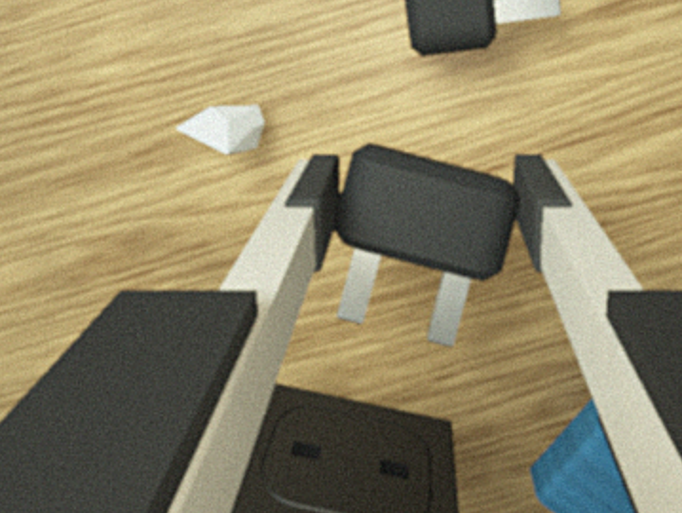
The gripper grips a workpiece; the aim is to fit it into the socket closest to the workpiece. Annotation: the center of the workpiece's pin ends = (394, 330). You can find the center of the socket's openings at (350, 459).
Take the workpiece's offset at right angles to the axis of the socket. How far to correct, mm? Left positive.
3.0 mm

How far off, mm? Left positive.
-3.0 mm

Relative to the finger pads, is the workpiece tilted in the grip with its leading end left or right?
Left

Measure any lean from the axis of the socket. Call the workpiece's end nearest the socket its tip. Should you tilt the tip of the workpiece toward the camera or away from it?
away

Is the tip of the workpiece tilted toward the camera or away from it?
toward

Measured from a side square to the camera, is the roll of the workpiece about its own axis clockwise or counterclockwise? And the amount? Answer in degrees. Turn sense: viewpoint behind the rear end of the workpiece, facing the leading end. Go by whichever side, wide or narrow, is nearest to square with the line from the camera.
Counterclockwise, 5.9°

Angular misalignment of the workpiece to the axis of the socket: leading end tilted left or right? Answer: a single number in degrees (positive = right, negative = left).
-1.3

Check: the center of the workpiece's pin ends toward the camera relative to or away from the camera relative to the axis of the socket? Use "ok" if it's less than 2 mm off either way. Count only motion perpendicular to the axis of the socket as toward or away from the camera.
ok
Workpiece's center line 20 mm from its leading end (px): (416, 248)
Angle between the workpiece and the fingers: 103.0°
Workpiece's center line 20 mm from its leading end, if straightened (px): (413, 252)
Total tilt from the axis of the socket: 9.2°
